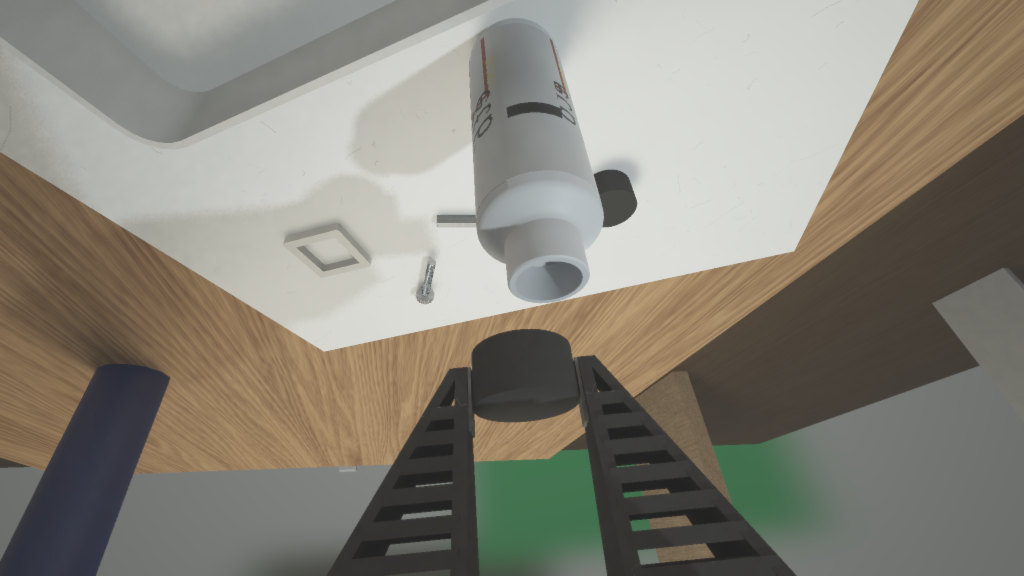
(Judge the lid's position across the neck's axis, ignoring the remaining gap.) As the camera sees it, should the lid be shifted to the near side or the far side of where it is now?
the near side
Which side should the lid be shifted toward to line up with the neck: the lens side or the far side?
the lens side
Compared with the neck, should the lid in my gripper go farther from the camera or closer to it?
It should go closer to the camera.
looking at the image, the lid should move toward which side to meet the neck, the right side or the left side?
the right side
